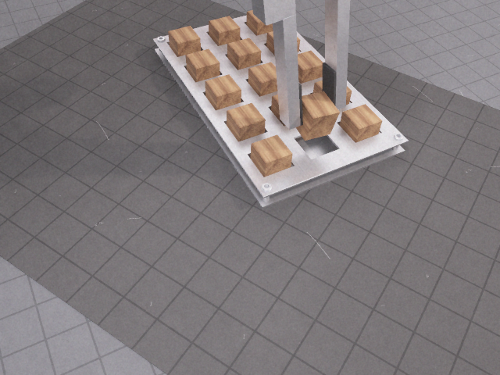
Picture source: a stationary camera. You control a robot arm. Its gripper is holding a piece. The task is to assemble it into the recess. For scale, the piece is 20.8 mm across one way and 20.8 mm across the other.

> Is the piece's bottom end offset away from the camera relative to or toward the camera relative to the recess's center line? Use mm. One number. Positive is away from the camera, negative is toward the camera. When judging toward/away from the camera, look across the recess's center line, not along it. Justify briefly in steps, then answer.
Bottom at (309, 127), recess at (316, 143)
Gap along the axis ≈ 18.2 mm
Pushed straight in, it lands at (306, 146)
Its miss has a component of 4.6 px toward the camera
Scale that way ≈ 0.97 px/mm
Offset = 4.6 / 0.97 = 4.7 mm
Answer: -4.7

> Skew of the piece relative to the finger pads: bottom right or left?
left

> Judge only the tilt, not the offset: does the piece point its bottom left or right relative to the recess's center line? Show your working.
Bottom at (309, 127)
20 mm back along its center line: (318, 106)
If it were straight, that would be at (313, 104)
The difference has a component of 4.7 px right
At about 1.53 px/mm, that's 4.7 / 1.53 = 3.1 mm
Its back end leans asin(3.1 / 20) = 9° that way, so its bottom points left
Answer: left

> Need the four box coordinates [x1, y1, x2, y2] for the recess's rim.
[293, 127, 340, 159]

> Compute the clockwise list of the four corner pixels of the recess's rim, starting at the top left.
(293, 137), (321, 127), (340, 148), (311, 159)

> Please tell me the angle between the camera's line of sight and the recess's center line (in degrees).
47°

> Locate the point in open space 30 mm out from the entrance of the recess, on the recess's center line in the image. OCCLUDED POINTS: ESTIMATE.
(322, 111)

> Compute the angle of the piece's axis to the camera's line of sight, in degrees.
47°

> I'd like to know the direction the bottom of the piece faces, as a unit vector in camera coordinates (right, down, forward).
[-0.18, 0.60, 0.78]
